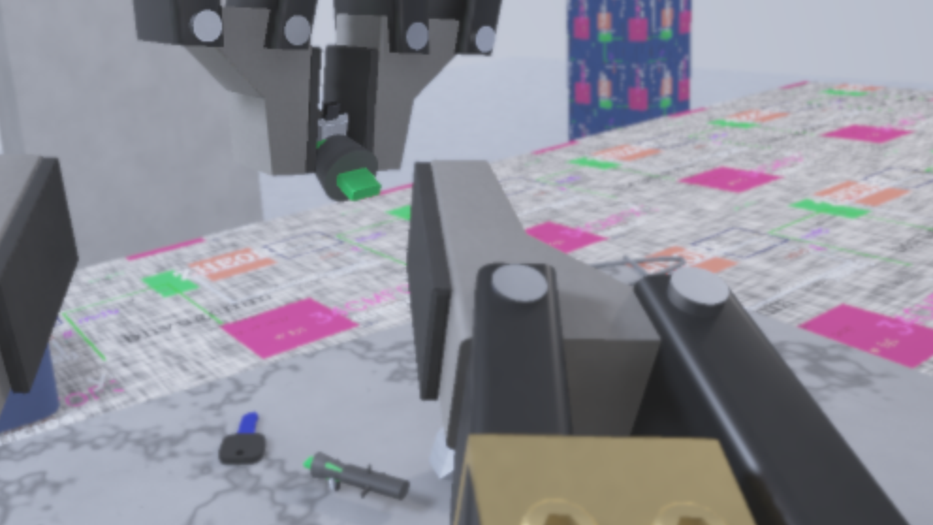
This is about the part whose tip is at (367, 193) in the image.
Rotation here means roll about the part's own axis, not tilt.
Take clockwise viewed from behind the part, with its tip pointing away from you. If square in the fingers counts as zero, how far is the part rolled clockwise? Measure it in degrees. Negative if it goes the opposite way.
+10

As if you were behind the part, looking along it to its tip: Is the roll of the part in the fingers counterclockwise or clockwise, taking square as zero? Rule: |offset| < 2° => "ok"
Clockwise
